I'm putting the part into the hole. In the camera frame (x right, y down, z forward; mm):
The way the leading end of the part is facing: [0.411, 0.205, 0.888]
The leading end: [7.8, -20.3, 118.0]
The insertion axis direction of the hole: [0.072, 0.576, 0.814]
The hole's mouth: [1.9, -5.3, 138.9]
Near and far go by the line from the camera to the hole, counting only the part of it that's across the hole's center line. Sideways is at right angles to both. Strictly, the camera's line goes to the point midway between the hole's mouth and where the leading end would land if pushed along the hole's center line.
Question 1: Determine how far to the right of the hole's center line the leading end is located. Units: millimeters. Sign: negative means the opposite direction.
7.7

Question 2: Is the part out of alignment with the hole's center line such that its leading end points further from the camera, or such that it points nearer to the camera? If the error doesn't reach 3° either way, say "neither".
Further

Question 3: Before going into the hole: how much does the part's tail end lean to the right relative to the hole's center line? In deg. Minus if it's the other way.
-21.0
